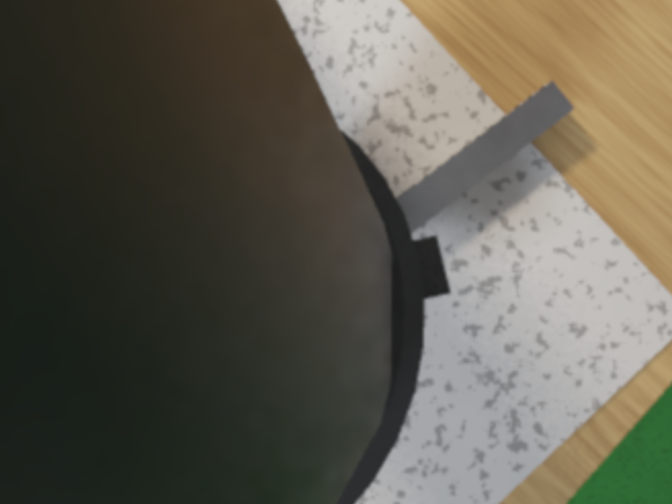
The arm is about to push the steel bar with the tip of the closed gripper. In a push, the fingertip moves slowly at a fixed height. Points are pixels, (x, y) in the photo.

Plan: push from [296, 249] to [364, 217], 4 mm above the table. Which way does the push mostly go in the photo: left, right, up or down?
right

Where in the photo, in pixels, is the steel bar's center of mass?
[458, 173]

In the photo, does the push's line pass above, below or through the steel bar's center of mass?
Through it

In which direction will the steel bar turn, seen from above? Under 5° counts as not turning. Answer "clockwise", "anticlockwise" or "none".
none
